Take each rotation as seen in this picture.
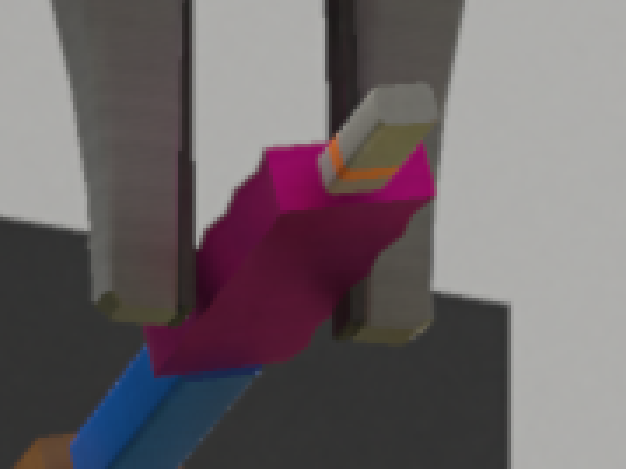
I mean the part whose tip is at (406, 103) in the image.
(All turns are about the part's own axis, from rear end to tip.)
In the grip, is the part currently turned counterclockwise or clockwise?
counterclockwise
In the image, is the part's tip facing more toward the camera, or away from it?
toward
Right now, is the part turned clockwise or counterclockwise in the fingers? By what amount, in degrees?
counterclockwise, 12°
